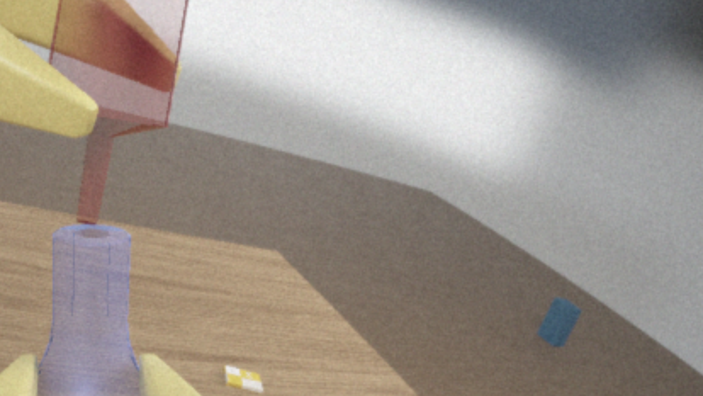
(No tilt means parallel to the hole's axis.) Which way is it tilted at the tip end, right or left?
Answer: left
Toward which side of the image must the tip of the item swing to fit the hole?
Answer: Right
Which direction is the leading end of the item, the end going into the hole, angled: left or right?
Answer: left
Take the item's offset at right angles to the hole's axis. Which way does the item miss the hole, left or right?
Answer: left
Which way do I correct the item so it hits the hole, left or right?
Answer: right
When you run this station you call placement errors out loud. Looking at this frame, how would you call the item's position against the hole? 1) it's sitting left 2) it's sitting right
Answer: 1
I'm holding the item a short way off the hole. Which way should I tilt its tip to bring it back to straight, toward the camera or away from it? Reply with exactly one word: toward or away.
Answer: away
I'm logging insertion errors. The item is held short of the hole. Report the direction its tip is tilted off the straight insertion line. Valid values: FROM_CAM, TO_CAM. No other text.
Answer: TO_CAM
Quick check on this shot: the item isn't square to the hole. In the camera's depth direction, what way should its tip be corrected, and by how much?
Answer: Away from the camera, 4°
